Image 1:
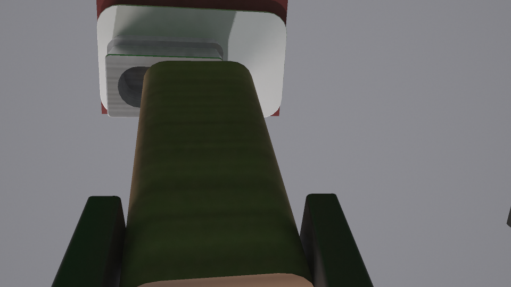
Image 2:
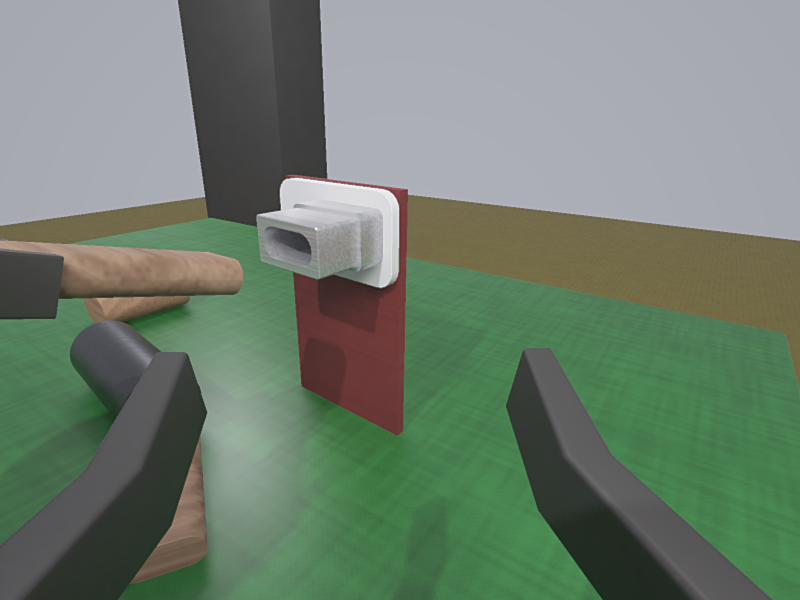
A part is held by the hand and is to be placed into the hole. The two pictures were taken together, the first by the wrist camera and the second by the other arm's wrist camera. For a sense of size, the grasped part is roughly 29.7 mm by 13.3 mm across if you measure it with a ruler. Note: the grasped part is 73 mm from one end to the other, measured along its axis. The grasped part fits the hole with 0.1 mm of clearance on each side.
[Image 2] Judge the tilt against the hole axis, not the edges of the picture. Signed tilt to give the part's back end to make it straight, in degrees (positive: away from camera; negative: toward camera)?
+5°

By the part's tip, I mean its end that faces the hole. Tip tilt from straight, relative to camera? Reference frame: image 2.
5° away from the camera.

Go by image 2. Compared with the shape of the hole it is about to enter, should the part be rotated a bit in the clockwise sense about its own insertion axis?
Yes

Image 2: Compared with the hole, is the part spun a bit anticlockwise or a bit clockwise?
anticlockwise

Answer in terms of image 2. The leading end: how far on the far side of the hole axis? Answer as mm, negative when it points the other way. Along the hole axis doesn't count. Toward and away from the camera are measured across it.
11

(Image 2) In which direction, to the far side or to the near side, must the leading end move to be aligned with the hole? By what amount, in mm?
near side, 11 mm

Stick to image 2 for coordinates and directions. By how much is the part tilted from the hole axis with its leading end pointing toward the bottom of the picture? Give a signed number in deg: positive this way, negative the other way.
14

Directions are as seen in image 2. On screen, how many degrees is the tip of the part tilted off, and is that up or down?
14°, down
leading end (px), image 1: [198, 83]
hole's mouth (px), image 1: [165, 87]
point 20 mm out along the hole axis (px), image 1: [164, 103]
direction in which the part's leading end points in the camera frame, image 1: [-0.14, -0.56, 0.82]
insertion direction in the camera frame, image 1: [-0.16, -0.33, 0.93]
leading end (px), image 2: [219, 272]
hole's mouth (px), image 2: [286, 246]
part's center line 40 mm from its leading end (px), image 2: [101, 270]
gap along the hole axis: 25 mm
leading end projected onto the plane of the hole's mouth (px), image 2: [273, 258]
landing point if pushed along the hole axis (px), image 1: [194, 67]

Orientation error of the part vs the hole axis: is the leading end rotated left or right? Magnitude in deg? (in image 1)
right, 1°
